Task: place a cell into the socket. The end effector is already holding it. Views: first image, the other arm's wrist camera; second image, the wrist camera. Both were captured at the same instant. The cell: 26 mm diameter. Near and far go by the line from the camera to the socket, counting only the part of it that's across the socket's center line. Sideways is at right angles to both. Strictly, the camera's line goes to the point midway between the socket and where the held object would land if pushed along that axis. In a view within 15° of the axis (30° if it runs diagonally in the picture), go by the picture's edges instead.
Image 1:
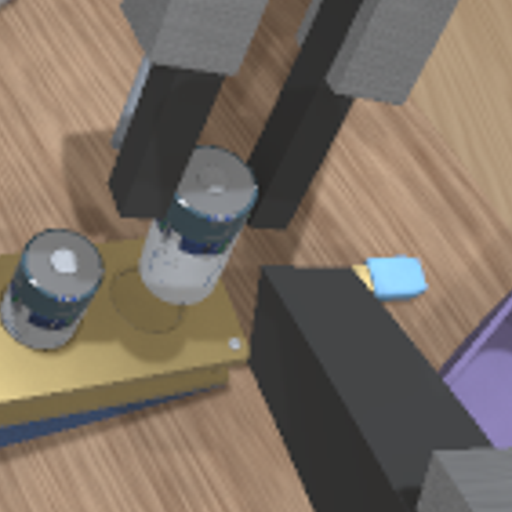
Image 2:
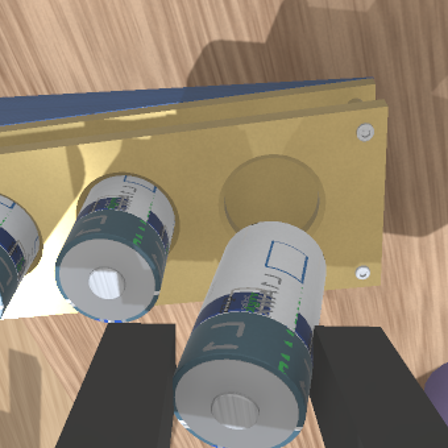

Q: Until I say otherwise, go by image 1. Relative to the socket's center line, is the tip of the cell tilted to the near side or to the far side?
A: far side
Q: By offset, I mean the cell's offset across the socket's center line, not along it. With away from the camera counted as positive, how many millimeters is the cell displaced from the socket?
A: -3.2 mm
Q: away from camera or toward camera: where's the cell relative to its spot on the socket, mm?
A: toward camera, 3.2 mm
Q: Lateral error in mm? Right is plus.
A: 2.9 mm
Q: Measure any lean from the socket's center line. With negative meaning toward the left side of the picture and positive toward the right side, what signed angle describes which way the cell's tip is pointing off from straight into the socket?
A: +7°
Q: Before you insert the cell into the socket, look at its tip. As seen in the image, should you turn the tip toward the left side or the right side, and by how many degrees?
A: The left side, 7 degrees
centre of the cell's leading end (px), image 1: (178, 270)
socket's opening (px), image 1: (150, 295)
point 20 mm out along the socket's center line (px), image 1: (170, 266)
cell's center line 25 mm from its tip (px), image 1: (194, 228)
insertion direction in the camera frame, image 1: [-0.23, 0.47, 0.85]
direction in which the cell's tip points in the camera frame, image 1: [-0.06, 0.46, 0.89]
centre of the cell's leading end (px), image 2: (273, 268)
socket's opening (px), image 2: (271, 207)
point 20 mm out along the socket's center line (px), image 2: (273, 242)
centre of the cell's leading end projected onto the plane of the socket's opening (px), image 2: (271, 221)
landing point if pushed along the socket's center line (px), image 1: (152, 306)
